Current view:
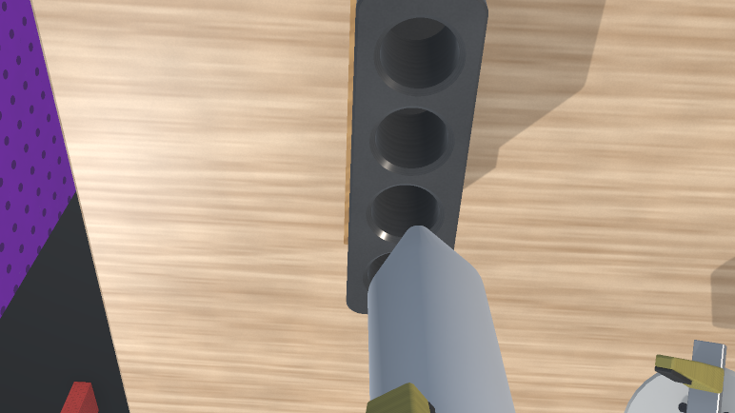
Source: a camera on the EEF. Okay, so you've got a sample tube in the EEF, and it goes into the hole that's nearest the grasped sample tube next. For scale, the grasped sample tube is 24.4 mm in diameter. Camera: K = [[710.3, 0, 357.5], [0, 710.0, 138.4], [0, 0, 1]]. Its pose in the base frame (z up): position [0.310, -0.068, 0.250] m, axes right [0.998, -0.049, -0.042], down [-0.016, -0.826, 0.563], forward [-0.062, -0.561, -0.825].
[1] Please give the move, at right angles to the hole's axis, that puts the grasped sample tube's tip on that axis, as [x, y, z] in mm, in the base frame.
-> [3.0, 2.0, 0.0]
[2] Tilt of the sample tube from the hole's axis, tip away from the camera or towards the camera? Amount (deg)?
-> 7° away
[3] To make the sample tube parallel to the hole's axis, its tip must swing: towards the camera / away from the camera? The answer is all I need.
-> Towards
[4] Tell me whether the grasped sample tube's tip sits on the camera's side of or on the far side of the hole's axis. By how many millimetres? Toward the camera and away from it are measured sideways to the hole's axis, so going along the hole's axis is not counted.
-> 1.9 mm to the far side
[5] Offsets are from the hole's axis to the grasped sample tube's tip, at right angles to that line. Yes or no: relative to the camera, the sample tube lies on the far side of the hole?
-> Yes
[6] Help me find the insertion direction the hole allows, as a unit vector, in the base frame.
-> [0.00, 0.00, -1.00]
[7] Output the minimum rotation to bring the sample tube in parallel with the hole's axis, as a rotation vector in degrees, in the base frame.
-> [7, -3, 0]
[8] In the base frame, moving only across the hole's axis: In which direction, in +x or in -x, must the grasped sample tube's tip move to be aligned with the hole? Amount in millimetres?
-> 3.0 mm +x
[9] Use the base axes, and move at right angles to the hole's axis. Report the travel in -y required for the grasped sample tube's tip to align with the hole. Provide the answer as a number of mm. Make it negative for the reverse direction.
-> -2.0
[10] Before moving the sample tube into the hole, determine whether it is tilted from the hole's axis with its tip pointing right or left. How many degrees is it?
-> 3° left
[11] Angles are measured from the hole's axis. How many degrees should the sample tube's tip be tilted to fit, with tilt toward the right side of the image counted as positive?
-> 3°
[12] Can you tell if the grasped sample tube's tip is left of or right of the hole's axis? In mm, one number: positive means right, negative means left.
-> -3.0
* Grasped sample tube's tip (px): [417, 236]
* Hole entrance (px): [419, 56]
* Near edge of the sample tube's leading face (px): [417, 225]
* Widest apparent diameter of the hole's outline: 80 px
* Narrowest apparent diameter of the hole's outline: 71 px
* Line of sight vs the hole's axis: 28°
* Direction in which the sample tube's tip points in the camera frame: [0.00, -0.46, 0.89]
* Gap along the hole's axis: 86.2 mm
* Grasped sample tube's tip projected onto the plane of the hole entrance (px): [410, 62]
